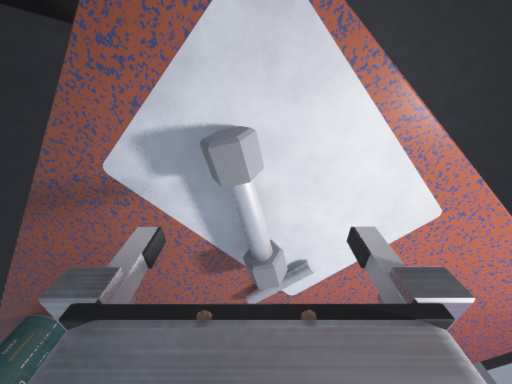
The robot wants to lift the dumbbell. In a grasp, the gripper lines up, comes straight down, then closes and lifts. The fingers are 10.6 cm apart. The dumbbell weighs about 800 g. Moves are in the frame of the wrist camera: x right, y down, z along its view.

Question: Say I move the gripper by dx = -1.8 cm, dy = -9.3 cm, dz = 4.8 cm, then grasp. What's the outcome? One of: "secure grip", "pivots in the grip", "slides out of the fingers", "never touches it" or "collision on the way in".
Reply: never touches it
